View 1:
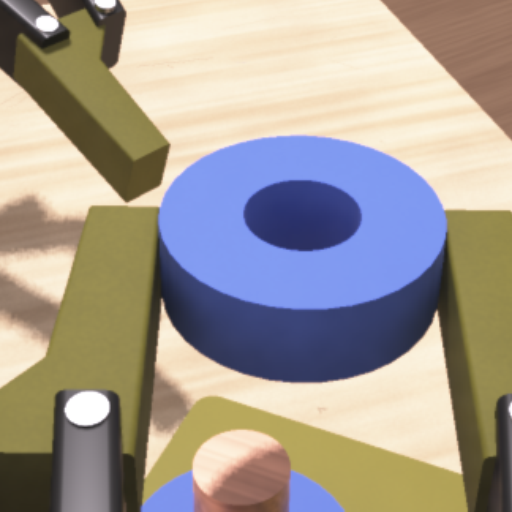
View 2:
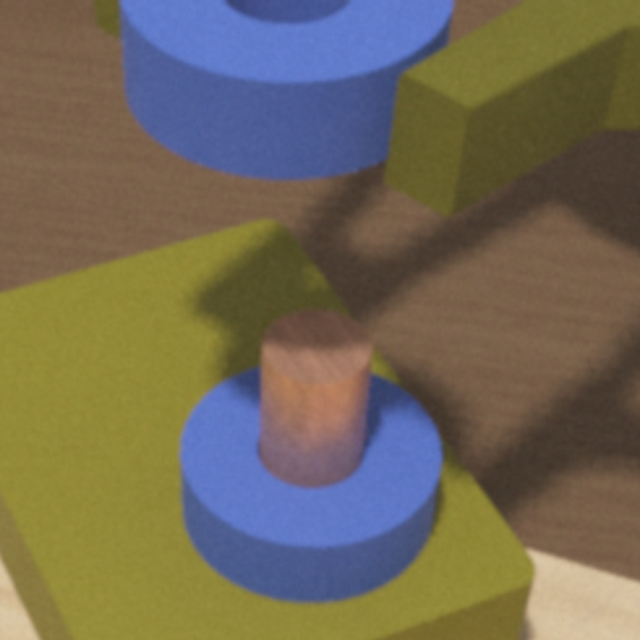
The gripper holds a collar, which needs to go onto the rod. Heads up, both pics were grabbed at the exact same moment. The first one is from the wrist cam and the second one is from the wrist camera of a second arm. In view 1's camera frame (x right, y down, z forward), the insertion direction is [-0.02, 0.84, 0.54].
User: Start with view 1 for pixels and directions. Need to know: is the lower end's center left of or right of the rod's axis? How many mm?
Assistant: 7.6 mm right
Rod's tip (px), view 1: [241, 466]
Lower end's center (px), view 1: [299, 286]
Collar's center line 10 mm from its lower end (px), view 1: [302, 226]
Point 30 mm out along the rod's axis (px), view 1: [242, 312]
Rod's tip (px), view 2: [317, 345]
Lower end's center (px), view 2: [283, 84]
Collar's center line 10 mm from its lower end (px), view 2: [285, 3]
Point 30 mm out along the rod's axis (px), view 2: [329, 148]
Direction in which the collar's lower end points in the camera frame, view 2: [-0.01, 0.59, 0.80]
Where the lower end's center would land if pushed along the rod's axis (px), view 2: [275, 318]
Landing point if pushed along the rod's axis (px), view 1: [293, 468]
